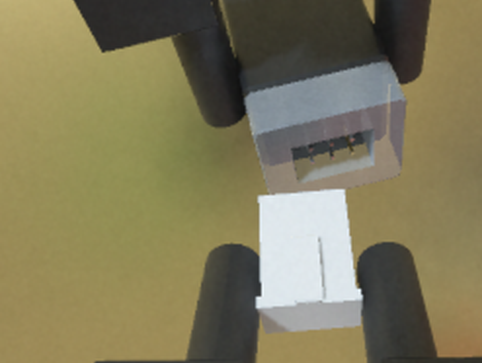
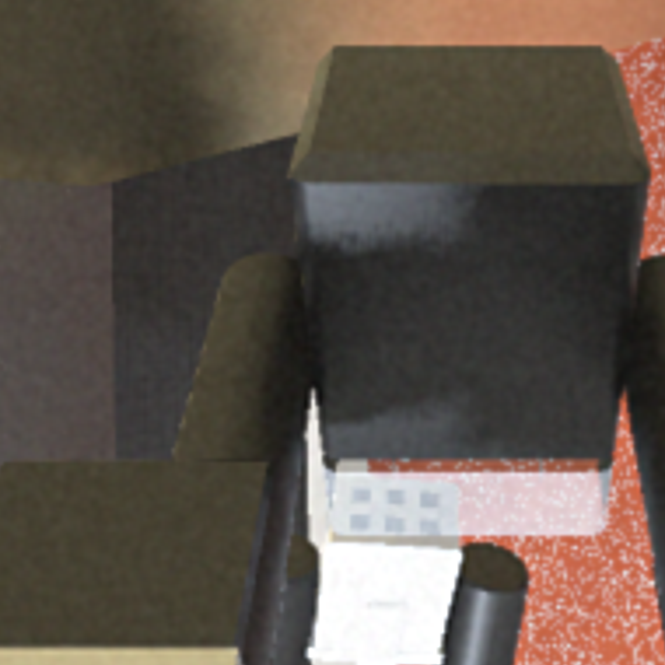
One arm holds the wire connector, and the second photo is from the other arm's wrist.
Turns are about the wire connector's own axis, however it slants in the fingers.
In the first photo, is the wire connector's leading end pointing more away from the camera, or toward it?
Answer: Away

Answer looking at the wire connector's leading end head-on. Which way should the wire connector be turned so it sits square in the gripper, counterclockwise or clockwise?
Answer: Counterclockwise

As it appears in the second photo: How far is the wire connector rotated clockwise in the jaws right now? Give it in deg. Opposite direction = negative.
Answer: 3

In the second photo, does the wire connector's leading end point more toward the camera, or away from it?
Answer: Toward
